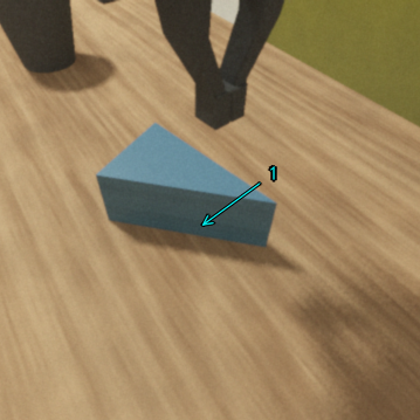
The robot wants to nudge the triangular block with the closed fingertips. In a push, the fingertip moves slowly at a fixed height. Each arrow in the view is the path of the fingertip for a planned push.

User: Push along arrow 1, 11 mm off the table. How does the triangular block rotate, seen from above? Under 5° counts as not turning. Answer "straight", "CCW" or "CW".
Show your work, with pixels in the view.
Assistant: The push goes from [259, 183] to [203, 224].
In the view, it goes mostly left.
The center of mass is at [174, 187]. Projected to the push's height, it's at [175, 197].
The push's line passes below the center of mass.
Pushing left, below the center of mass, turns it clockwise.
Answer: CW
